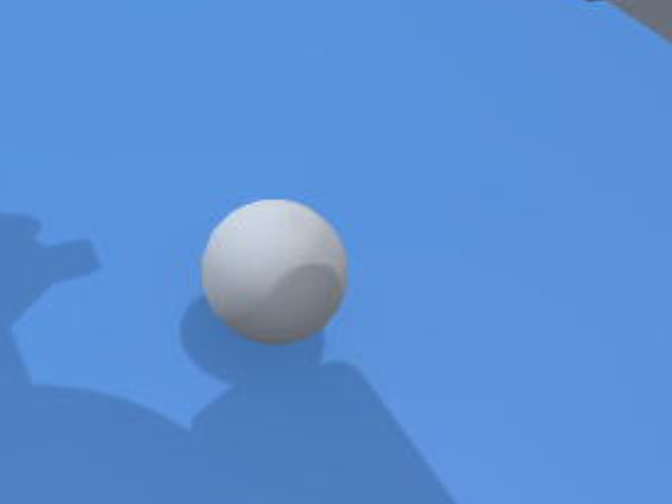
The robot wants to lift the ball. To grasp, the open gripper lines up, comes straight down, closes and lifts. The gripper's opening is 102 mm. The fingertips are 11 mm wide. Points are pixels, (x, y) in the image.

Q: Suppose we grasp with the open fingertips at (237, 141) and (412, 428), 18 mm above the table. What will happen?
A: It's held firmly, and lifts cleanly.
